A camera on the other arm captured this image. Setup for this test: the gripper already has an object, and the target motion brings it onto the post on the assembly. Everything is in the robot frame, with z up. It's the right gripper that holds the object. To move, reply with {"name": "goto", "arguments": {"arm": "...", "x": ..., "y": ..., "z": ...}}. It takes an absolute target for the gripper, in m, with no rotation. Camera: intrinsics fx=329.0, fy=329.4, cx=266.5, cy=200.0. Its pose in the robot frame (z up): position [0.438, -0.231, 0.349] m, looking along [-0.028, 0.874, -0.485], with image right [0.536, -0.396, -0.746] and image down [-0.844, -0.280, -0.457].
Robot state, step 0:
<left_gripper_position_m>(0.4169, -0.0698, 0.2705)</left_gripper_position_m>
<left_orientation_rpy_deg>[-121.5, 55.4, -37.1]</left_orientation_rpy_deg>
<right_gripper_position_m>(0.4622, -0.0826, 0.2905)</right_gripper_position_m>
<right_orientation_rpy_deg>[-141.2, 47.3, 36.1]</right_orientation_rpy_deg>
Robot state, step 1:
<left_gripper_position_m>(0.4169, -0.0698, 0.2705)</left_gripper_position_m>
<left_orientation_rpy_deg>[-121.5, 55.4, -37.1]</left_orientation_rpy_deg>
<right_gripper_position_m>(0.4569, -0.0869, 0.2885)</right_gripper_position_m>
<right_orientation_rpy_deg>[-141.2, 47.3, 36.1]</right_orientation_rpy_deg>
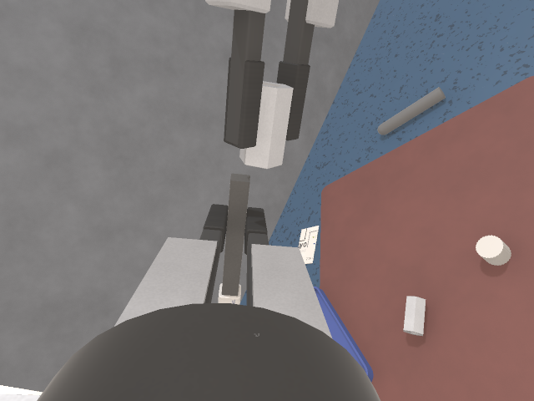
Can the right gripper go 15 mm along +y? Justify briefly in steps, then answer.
Now at (0.4569, -0.0869, 0.2885)
Move by (0.0000, 0.0150, 0.0000)
x: 0.4569 + 0.0000 = 0.4569
y: -0.0869 + 0.0150 = -0.0719
z: 0.2885 + 0.0000 = 0.2885
=> {"name": "goto", "arguments": {"arm": "right", "x": 0.4569, "y": -0.0719, "z": 0.2885}}
